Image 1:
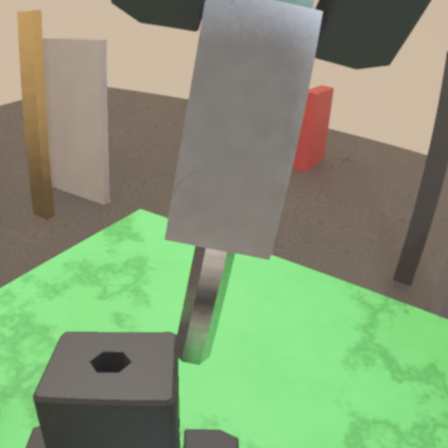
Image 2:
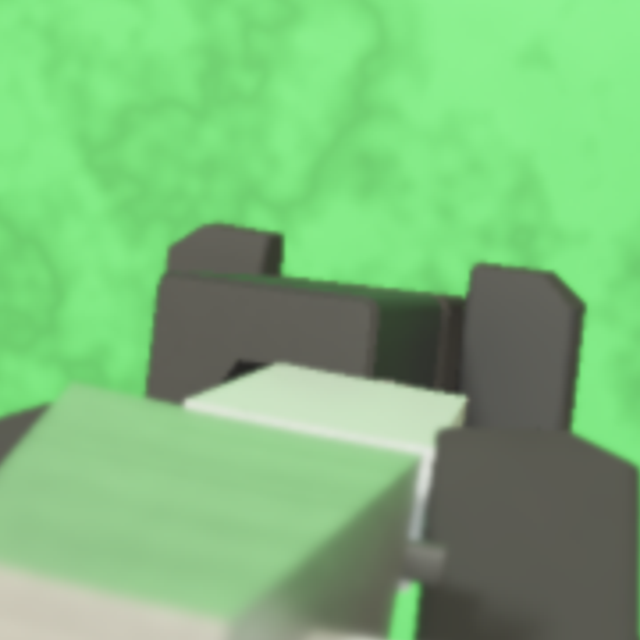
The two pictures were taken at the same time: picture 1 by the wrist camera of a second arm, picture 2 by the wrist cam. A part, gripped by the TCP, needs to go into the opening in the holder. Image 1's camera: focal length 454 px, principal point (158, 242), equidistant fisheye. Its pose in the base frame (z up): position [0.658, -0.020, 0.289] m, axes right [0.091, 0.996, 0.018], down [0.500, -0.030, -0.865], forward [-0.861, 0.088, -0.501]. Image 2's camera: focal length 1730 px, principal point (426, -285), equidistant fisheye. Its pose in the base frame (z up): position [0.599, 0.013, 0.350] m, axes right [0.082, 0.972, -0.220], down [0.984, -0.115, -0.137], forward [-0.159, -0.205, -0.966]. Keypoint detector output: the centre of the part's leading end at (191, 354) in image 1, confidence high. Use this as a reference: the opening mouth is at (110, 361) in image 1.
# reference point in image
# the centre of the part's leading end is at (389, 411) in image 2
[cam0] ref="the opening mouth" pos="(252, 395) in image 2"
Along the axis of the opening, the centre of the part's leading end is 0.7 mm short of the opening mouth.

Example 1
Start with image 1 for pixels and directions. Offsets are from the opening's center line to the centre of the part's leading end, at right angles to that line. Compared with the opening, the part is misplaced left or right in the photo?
Right

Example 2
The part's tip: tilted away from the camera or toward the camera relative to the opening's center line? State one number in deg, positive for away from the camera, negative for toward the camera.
2

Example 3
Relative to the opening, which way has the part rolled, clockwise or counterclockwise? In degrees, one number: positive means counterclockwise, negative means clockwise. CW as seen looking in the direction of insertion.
-4

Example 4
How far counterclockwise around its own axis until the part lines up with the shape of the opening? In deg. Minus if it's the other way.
4

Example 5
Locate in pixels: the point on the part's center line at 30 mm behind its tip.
(252, 59)

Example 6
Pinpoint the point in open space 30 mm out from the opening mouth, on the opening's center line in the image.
(85, 66)

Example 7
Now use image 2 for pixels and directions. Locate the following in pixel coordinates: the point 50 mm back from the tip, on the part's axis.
(217, 568)

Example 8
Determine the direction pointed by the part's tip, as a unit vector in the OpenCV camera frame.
[0.08, 0.30, 0.95]

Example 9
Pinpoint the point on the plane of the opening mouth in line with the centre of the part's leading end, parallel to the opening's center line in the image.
(392, 410)

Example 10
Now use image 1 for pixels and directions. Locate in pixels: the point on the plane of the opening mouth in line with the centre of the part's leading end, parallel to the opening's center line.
(191, 360)

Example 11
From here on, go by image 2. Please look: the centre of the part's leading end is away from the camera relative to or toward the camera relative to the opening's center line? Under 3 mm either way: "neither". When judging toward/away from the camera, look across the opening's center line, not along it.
toward

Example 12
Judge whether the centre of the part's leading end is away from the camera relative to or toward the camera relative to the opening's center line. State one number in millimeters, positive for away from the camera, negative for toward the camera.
-8.4

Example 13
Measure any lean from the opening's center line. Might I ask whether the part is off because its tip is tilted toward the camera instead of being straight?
No
